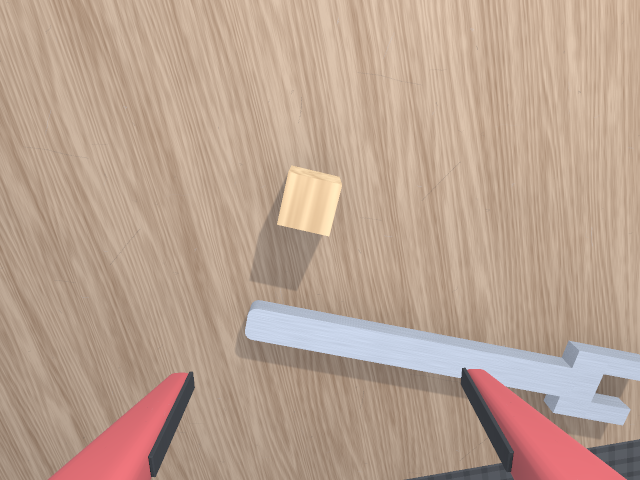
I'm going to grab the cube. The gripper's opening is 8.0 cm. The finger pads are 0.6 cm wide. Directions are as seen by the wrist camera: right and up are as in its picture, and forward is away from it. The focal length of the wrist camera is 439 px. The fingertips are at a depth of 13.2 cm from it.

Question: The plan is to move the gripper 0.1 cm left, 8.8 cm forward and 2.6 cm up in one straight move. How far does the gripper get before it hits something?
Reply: All the way
